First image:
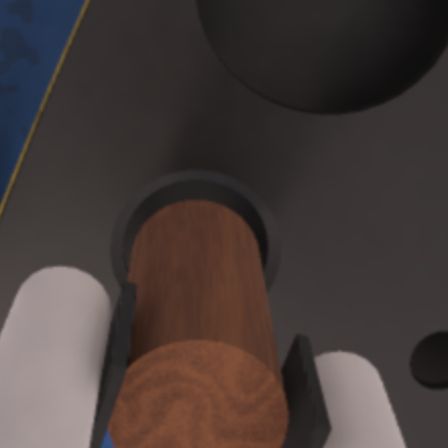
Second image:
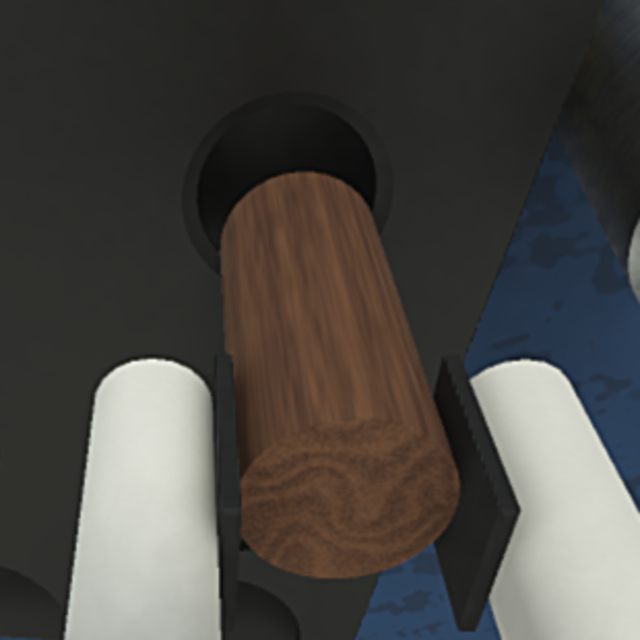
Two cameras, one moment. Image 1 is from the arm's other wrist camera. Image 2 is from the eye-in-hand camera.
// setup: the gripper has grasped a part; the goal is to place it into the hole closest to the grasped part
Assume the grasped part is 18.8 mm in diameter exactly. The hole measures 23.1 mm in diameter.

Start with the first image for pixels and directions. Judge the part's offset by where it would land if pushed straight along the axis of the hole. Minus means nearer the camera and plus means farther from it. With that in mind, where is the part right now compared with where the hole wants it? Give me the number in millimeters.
-2.0 mm

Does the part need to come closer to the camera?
No.

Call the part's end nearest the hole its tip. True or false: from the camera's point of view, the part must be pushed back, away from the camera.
True
